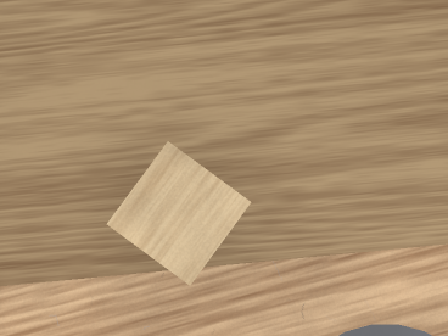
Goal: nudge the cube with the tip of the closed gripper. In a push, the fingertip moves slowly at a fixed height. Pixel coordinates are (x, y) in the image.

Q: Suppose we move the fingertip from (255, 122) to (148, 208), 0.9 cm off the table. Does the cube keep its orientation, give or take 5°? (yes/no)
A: no
